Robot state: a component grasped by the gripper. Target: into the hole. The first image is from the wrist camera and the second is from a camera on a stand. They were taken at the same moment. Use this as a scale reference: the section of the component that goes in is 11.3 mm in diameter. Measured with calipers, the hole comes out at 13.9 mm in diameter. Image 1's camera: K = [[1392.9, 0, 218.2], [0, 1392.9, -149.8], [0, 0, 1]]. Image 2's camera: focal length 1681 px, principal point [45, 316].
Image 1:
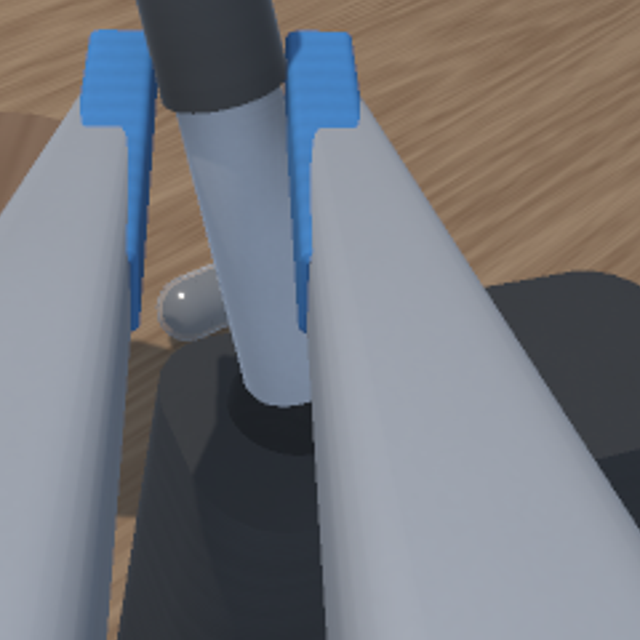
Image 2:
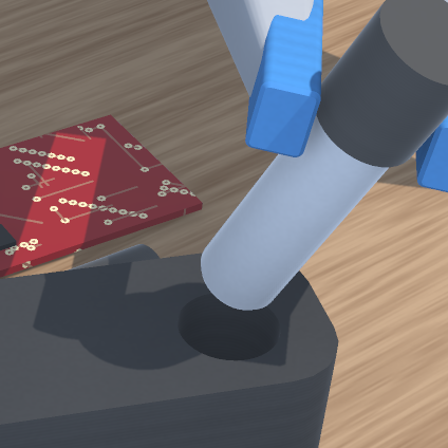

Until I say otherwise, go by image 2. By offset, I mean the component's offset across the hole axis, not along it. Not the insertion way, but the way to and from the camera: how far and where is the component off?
2 mm too far from the camera

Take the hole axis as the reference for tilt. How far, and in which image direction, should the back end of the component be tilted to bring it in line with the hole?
21° to the left

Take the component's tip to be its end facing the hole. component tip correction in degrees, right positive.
21

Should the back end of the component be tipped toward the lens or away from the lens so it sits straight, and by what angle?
Away from the lens, 12°

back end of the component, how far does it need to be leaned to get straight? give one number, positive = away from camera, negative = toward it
+12°

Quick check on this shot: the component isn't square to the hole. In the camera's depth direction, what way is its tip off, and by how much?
Away from the camera, 12°
